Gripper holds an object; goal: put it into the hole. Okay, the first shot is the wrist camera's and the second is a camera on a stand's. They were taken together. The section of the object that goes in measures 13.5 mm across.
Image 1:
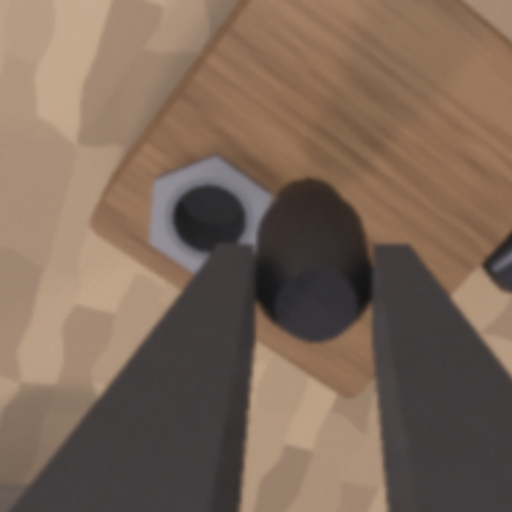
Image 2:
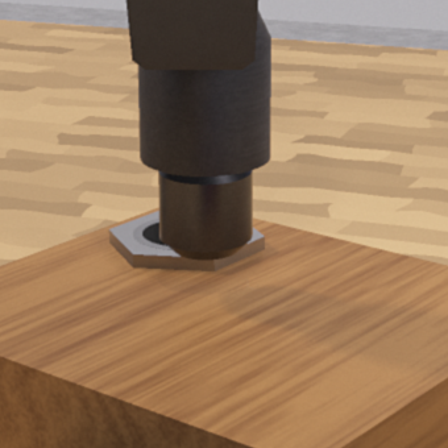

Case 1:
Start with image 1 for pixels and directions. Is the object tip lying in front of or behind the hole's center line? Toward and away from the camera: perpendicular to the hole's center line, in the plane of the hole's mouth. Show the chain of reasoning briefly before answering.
Image 1: leading end at (308, 208), hole at (209, 219)
Image 2: leading end at (206, 248), hole at (186, 232)
Let g be the gap along the axis, d the offset away from image 1's camera, and s the offset to the right in image 1
s ≈ 17.9 mm
In image 1 it looks -5.5 mm out along the axis: 0.4 g + 0.91 d - 0.11 s = -5.5
In image 2 it looks -2.3 mm out along the axis: 0.95 g + 0.05 d - 0.32 s = -2.3
Solving: g = 3.9 mm, d = -5.6 mm
Final answer: in front
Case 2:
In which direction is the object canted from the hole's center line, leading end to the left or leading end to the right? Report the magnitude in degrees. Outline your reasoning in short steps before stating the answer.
Leading end at (308, 208)
30 mm back along its center line: (314, 282)
If it were straight, that would be at (310, 282)
The difference has a component of 3.8 px to the right
At about 6.43 px/mm, that's 3.8 / 6.43 = 0.6 mm
Its tail end leans asin(0.6 / 30) = 1° that way, so its leading end points to the left
Final answer: left, 1°
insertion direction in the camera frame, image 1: [-0.02, -0.43, 0.90]
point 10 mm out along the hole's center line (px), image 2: (185, 172)
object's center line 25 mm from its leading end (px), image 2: (204, 81)
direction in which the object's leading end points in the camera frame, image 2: [0.00, 0.95, 0.30]
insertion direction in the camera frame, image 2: [0.00, 0.96, 0.28]
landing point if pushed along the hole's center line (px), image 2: (206, 273)
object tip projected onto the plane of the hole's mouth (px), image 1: (307, 200)
